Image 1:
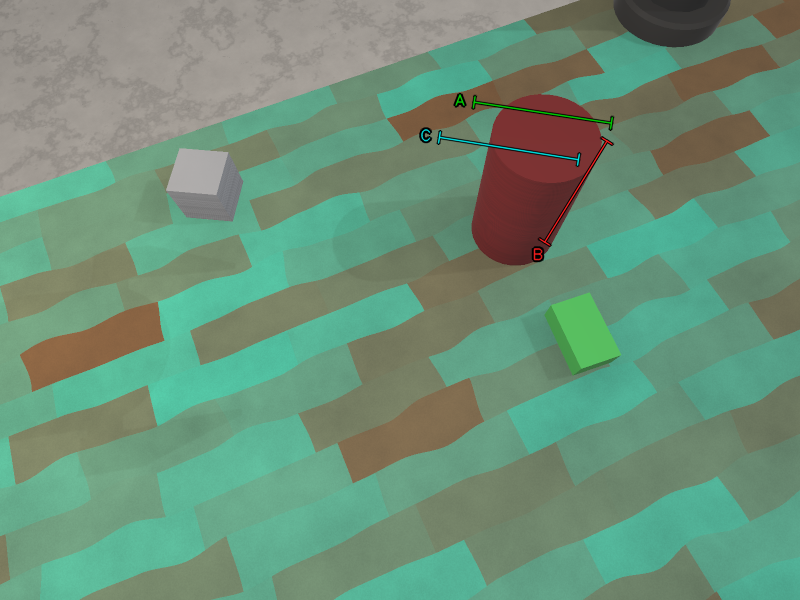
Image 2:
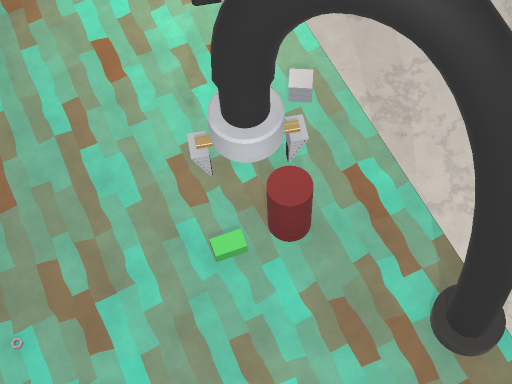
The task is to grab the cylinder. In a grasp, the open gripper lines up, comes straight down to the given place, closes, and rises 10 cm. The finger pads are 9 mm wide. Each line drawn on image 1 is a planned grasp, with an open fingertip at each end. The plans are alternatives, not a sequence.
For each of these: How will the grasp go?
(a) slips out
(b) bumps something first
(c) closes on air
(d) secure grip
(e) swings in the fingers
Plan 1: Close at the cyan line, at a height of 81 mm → b
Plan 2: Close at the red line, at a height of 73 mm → a
